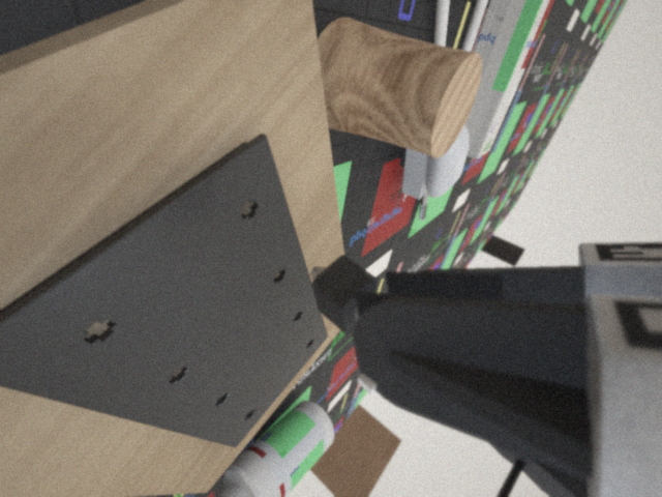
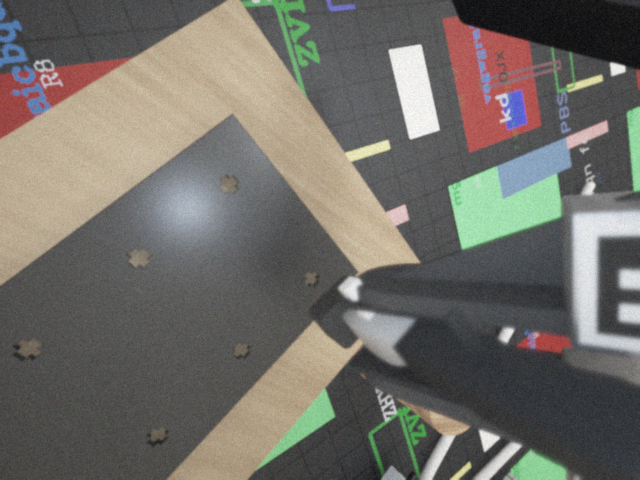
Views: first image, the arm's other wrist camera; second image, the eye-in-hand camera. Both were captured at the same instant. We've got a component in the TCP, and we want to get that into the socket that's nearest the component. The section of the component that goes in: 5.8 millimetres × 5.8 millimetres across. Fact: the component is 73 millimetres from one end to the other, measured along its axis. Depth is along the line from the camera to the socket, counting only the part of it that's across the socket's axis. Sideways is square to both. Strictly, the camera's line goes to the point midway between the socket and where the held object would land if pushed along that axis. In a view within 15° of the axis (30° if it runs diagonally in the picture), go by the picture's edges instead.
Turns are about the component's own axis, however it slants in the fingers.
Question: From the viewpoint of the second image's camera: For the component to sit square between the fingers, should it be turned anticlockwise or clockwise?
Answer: Clockwise
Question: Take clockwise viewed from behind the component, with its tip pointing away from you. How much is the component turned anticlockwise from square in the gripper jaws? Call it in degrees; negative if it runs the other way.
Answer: 30
